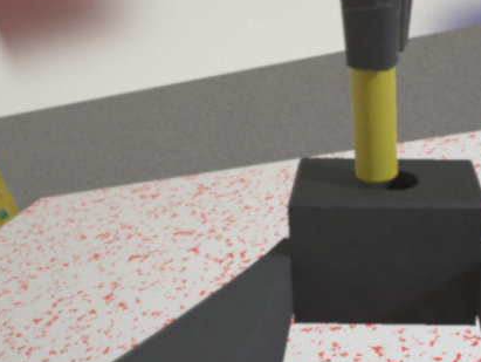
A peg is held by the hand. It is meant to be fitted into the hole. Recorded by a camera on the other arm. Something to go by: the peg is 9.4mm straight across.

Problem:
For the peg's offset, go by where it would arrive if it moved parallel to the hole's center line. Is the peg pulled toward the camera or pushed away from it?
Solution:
pulled
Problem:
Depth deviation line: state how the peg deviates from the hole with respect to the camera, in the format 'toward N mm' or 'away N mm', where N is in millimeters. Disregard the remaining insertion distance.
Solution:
toward 1.4 mm
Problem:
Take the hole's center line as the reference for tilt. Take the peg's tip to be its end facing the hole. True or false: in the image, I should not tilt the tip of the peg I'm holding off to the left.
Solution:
False
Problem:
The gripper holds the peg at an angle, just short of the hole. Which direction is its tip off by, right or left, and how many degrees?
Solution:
Right, 3 degrees
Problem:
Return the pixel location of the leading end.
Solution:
[376, 178]
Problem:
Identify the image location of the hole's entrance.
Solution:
[393, 179]
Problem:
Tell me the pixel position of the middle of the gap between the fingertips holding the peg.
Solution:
[379, 56]
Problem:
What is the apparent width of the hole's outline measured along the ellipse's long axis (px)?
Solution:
50
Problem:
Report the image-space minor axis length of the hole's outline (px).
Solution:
21
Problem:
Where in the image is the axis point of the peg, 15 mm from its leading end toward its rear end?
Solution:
[374, 114]
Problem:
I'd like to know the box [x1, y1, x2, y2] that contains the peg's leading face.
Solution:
[361, 172, 391, 184]
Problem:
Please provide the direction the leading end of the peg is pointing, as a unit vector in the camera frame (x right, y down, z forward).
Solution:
[0.04, 0.88, 0.46]
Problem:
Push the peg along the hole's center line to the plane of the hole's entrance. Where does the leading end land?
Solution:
[376, 181]
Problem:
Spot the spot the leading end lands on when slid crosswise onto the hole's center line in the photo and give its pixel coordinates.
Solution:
[393, 176]
